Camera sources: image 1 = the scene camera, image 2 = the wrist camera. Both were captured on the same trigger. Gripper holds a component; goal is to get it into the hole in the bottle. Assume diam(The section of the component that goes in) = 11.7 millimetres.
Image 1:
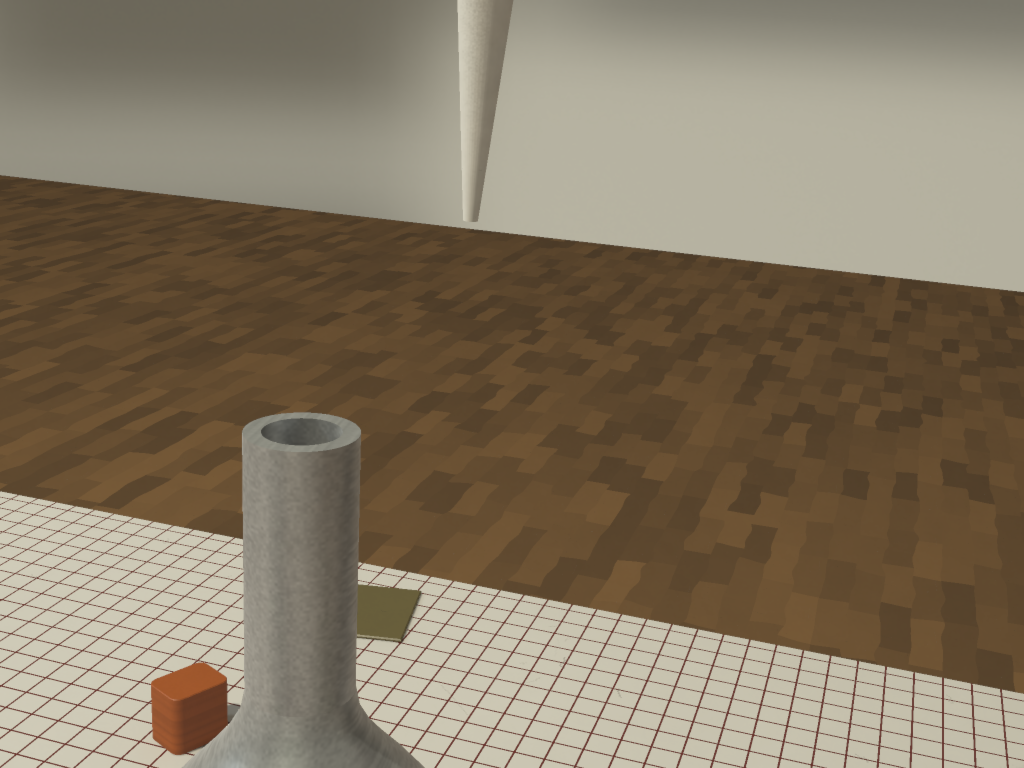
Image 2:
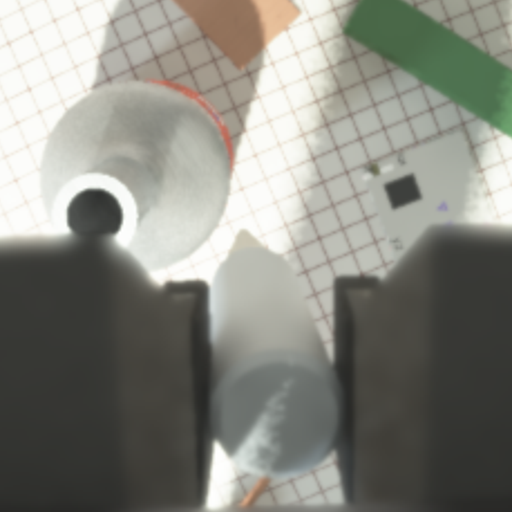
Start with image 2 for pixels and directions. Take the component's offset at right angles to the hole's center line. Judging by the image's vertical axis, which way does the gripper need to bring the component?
Down
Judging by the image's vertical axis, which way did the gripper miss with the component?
Up
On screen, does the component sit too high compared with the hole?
Yes
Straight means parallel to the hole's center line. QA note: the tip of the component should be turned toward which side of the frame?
Right
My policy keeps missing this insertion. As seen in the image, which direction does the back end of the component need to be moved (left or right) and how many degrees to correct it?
Left, 2 degrees
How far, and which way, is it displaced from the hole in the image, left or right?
37 mm right
